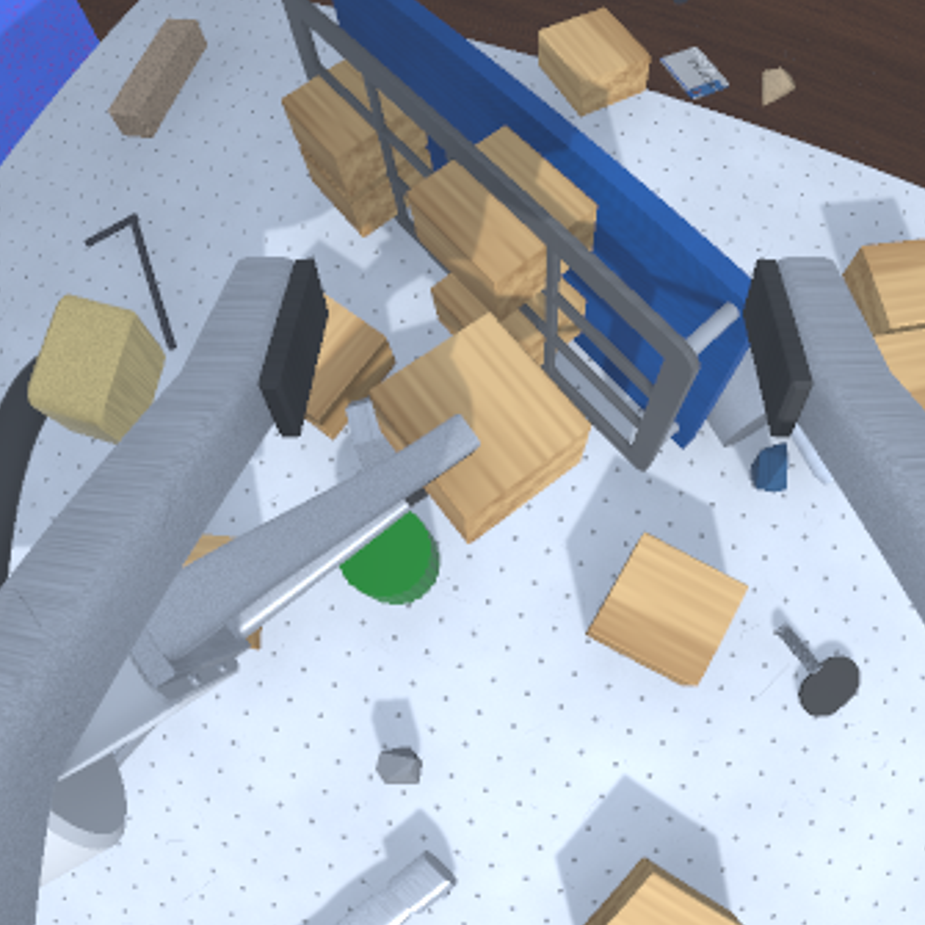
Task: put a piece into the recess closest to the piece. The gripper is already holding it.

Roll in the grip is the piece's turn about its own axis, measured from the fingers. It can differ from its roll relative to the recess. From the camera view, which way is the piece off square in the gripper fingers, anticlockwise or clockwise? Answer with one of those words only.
anticlockwise

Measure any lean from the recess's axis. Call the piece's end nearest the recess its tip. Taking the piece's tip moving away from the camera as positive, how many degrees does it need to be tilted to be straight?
-5°

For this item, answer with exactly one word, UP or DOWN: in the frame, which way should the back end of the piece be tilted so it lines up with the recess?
DOWN

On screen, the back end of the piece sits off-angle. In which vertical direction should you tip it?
Down

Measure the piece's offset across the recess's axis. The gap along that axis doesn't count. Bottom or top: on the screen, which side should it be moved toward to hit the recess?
top

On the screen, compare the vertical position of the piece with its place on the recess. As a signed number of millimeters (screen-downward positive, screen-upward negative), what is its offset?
+1 mm

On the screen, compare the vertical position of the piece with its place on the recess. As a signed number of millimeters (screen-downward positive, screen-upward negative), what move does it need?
-1 mm
